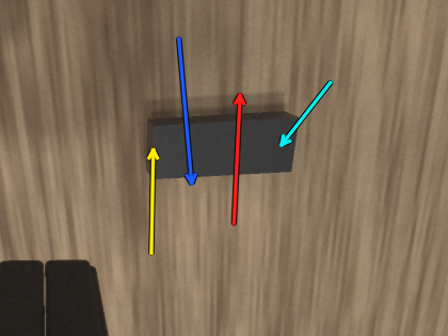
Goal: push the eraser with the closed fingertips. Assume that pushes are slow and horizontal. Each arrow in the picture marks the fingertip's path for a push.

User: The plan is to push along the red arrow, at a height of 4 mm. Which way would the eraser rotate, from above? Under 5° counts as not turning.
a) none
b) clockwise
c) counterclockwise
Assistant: c
